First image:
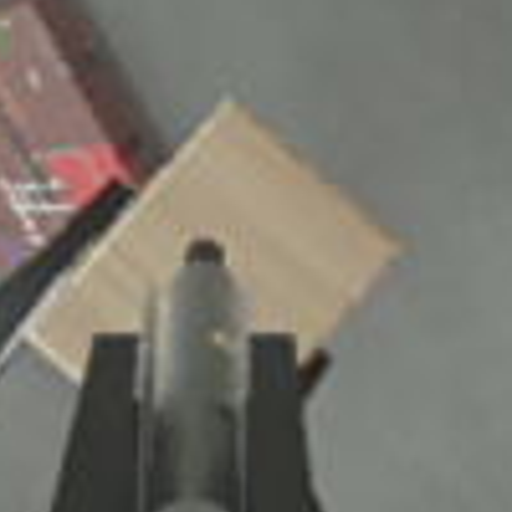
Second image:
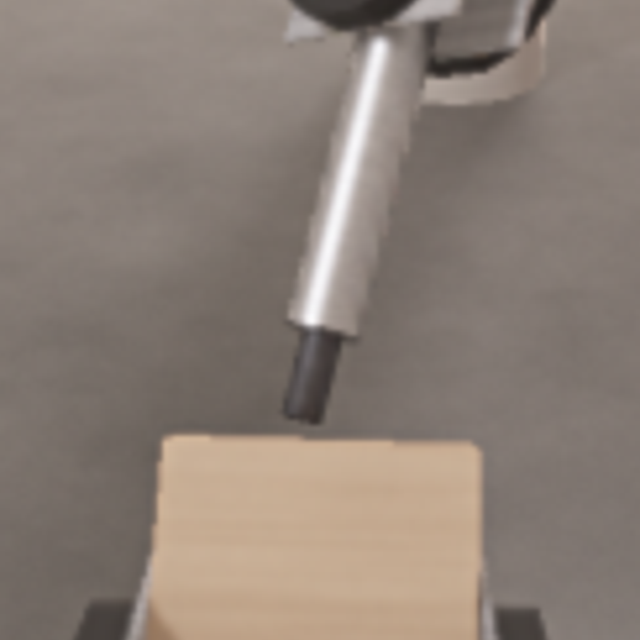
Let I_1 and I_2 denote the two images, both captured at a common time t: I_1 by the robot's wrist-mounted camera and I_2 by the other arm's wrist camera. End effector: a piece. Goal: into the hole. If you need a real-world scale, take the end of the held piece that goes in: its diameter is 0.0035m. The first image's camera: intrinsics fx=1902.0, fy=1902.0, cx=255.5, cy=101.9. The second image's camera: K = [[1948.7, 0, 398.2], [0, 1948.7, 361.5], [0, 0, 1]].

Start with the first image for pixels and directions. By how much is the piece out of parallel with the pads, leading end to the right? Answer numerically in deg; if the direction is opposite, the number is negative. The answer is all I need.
0
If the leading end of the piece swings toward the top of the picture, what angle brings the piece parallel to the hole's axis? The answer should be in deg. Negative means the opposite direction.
-19
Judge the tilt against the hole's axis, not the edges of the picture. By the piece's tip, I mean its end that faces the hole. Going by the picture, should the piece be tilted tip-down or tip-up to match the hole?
tip-down
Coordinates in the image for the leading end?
(205, 262)
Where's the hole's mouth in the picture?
(205, 257)
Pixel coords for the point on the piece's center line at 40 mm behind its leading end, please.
(195, 466)
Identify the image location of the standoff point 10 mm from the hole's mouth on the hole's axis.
(204, 262)
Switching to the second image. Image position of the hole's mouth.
(295, 514)
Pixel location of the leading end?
(301, 419)
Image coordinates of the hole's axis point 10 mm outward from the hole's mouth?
(301, 398)
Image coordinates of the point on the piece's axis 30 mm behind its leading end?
(388, 74)
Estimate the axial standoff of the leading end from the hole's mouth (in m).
0.008 m
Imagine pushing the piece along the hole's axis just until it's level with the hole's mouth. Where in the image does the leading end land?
(296, 514)
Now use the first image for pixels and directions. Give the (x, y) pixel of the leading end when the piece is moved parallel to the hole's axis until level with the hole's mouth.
(205, 258)
